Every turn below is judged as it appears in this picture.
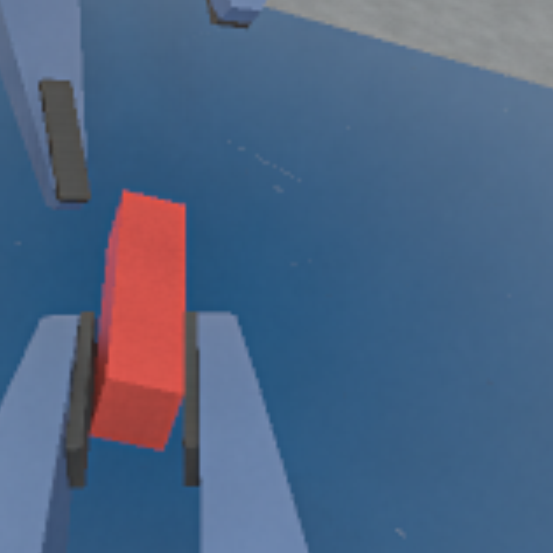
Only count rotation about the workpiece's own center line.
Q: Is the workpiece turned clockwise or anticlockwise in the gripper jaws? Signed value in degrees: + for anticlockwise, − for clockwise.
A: -16
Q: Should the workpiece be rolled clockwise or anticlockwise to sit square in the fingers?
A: Anticlockwise
